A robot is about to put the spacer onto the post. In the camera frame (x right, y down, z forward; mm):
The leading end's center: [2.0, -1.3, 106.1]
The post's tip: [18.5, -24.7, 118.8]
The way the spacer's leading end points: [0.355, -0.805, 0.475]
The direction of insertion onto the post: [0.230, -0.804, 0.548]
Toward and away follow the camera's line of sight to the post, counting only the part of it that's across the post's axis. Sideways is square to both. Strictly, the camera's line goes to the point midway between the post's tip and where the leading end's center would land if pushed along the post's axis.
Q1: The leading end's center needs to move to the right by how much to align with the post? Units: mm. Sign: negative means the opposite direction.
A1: 10
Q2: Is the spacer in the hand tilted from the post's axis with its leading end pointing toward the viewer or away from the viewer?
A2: Toward
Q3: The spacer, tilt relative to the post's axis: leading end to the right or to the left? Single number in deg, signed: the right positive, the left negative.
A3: 7
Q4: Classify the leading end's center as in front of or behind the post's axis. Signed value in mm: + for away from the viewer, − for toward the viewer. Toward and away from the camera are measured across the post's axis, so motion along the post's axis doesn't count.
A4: 4
